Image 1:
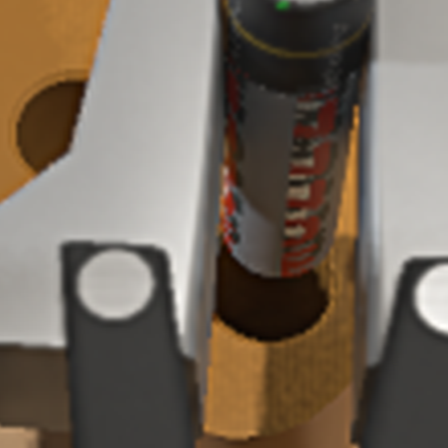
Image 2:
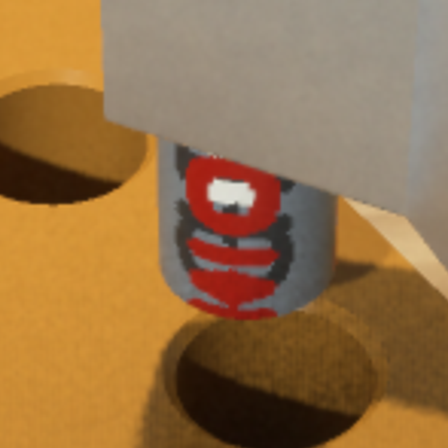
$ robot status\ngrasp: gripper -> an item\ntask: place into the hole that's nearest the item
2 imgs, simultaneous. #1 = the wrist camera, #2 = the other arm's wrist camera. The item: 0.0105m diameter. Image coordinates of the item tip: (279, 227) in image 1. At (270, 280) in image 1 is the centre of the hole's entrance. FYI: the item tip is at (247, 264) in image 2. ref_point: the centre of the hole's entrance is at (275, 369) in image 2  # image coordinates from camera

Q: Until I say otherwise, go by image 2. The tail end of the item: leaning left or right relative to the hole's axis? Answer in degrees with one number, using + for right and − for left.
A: 0
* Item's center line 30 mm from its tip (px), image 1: (294, 54)

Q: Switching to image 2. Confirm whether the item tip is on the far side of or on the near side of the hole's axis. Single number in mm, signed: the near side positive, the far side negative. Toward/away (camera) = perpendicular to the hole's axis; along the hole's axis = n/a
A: -1.3
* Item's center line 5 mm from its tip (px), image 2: (248, 200)
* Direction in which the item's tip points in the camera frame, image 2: [-0.07, 0.74, 0.67]
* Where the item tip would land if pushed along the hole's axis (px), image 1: (278, 260)
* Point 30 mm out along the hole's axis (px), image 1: (273, 129)
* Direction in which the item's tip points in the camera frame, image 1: [0.00, 0.61, 0.80]
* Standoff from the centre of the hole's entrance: 7.6 mm

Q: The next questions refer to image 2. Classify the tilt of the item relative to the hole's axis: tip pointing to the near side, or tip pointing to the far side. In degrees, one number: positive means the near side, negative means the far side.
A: 1
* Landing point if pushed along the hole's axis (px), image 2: (246, 353)

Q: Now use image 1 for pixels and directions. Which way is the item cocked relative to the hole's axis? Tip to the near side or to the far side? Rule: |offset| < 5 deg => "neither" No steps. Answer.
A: neither
